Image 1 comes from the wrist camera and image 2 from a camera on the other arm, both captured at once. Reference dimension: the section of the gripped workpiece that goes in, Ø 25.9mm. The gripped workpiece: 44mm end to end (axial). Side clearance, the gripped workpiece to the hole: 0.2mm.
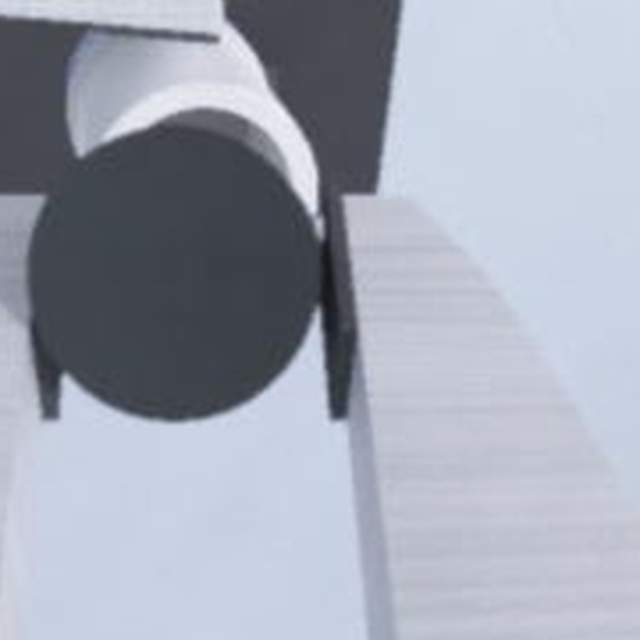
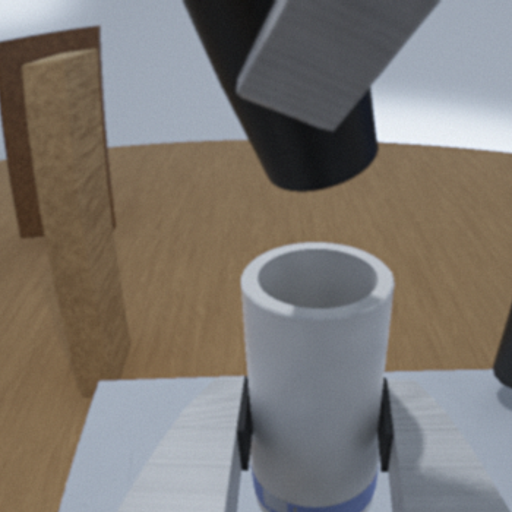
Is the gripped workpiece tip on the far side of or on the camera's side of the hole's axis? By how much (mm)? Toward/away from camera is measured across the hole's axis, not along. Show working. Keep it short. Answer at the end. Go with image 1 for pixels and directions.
Image 1: tip at (226, 260), hole at (202, 197)
Image 2: tip at (321, 156), hole at (317, 275)
Let g be the gap along the axis, d the offset away from image 1's camera, and s the offset to the right in image 1
s ≈ 0.0 mm
In image 1 it looks 8.3 mm out along the axis: 0.31 g + 0.95 d = 8.3
In image 2 it looks 23.6 mm out along the axis: 0.87 g + 0.22 d + 0.44 s = 23.6
Solving: g = 27.2 mm, d = -0.1 mm
Answer: 0.1 mm to the camera's side
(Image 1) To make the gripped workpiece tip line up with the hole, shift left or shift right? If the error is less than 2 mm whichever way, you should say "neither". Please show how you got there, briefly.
Tip at (226, 260), hole at (202, 197)
Gap along the axis ≈ 27.2 mm
Pushed straight in, it lands at (202, 197)
Its miss has a component of 0.1 px left
Scale that way ≈ 7.07 px/mm
Offset = 0.1 / 7.07 = 0.0 mm
Answer: neither
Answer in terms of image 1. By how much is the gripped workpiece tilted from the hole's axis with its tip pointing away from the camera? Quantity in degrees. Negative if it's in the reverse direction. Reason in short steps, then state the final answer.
Tip at (226, 260)
30 mm back along its center line: (192, 268)
If it were straight, that would be at (263, 355)
The difference has a component of 98.0 px towards the camera
At about 9.04 px/mm, that's 98.0 / 9.04 = 10.8 mm
Its back end leans asin(10.8 / 30) = 21° that way, so its tip points away from the camera
Answer: 21
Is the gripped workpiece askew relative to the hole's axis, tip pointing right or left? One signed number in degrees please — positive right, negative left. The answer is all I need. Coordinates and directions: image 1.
7
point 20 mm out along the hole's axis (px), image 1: (219, 241)
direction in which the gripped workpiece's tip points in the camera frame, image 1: [0.05, -0.02, 1.00]
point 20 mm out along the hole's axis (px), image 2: (320, 189)
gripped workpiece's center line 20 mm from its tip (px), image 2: (294, 67)
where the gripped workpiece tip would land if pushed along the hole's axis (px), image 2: (317, 275)
